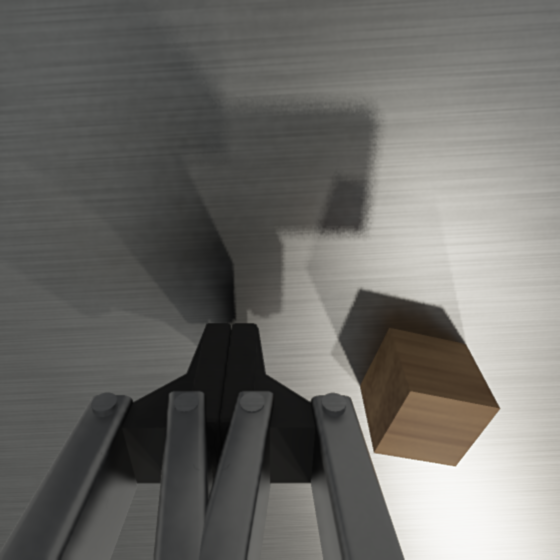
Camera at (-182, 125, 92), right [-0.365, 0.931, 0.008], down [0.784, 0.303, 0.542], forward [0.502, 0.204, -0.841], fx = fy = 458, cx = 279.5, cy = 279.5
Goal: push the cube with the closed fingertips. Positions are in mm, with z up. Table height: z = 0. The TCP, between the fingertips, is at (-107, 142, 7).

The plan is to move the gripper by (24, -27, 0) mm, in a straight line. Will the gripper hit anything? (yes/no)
no

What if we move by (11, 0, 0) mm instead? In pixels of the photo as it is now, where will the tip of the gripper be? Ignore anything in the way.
(220, 382)

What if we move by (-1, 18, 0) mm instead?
(303, 369)
